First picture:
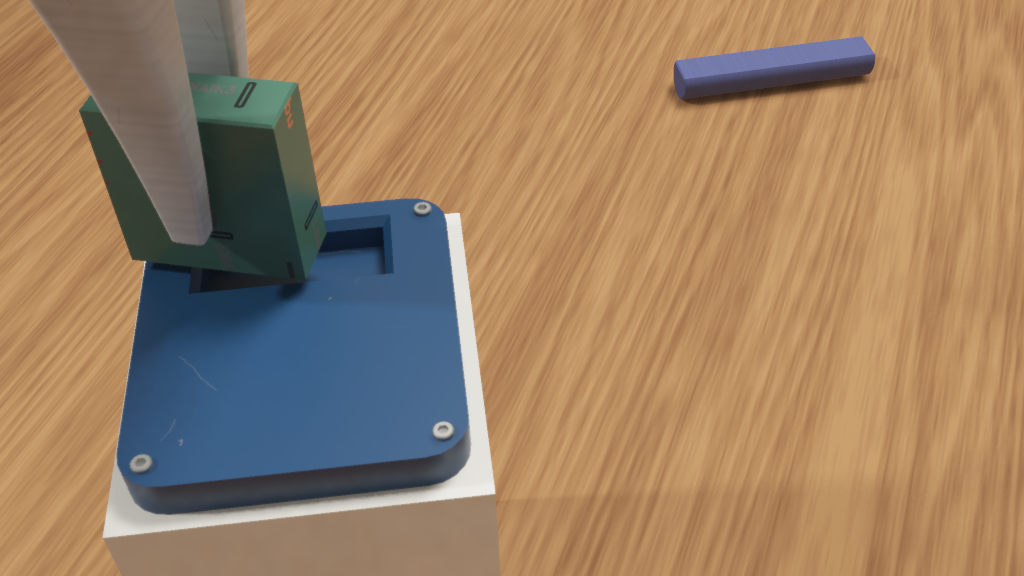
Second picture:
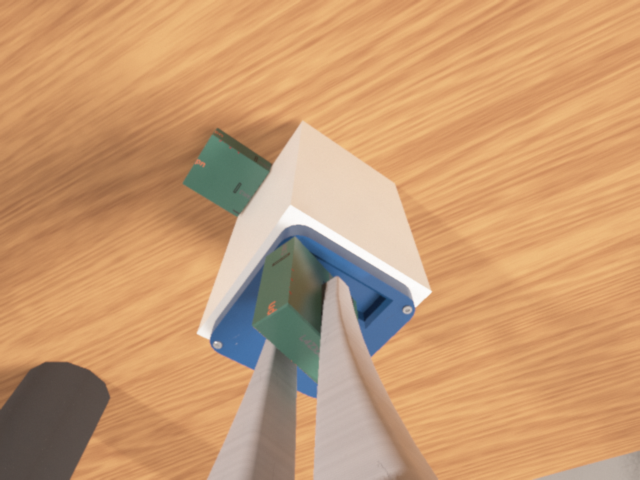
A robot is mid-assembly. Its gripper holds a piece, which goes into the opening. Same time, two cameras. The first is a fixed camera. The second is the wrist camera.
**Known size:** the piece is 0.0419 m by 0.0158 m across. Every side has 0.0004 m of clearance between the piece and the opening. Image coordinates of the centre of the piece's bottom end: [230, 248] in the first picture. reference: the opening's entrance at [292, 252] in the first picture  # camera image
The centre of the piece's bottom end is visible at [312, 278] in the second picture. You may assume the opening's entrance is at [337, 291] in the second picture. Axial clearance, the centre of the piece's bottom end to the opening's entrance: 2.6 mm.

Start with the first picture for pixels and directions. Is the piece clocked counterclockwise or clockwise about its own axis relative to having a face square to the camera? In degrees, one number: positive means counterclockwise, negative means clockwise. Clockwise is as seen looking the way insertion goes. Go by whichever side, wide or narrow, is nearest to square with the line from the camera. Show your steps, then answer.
Across its leading end, its midline runs from [148, 238] to [314, 257]
Square to the camera, that would run from [142, 270] to [316, 226]
So it's rolled about 30° clockwise
Final answer: -30
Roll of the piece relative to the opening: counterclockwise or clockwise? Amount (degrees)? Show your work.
Across its leading end, its midline runs from [148, 238] to [314, 257]
Matched to the opening, that would run from [142, 256] to [318, 239]
So it's rolled about 17° clockwise
Final answer: clockwise, 17°
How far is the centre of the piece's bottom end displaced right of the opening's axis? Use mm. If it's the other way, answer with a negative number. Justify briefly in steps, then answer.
Leading end at [230, 248], opening at [292, 252]
Gap along the axis ≈ 2.6 mm
Pushed straight in, it lands at [232, 256]
Its miss has a component of 58.8 px left
Scale that way ≈ 4.35 px/mm
Offset = 58.8 / 4.35 = 13.5 mm
Final answer: -13.5
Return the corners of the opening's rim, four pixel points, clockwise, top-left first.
[203, 238], [382, 220], [384, 268], [198, 286]
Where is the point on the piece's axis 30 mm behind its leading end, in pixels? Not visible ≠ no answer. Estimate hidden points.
[203, 146]
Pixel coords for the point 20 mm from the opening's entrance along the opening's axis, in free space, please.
[278, 187]
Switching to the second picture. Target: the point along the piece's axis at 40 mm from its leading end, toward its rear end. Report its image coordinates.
[309, 345]
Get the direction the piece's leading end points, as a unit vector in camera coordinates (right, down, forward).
[0.01, -0.52, 0.86]
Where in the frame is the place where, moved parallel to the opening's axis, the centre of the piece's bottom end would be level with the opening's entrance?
[312, 275]
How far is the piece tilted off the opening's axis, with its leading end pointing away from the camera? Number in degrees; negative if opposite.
0
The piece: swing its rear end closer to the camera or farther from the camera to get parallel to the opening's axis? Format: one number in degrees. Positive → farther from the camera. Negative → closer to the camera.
0
